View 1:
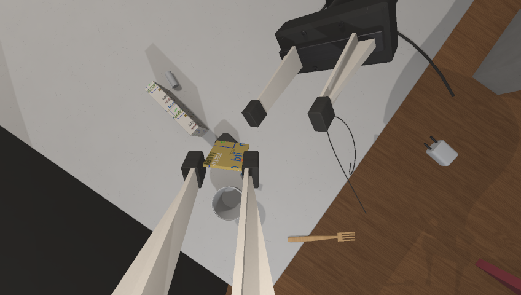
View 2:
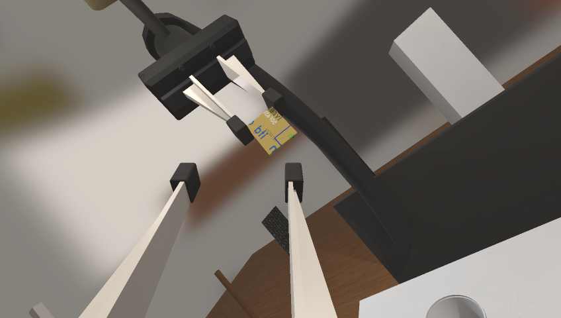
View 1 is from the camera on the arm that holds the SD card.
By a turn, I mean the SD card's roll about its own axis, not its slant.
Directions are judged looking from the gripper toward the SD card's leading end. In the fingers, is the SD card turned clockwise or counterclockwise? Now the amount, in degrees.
5° clockwise
